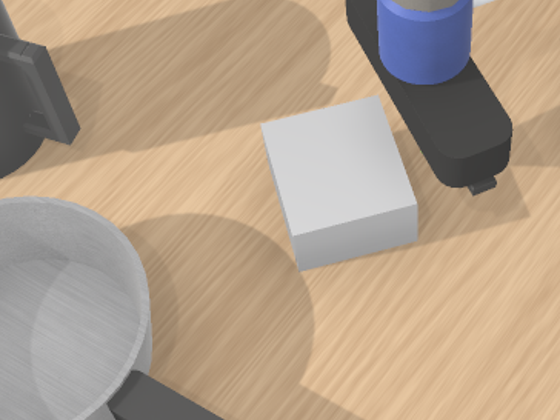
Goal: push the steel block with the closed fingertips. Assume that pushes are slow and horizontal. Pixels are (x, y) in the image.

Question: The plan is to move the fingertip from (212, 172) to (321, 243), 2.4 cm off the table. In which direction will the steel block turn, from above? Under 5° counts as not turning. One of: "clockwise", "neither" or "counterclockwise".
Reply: counterclockwise
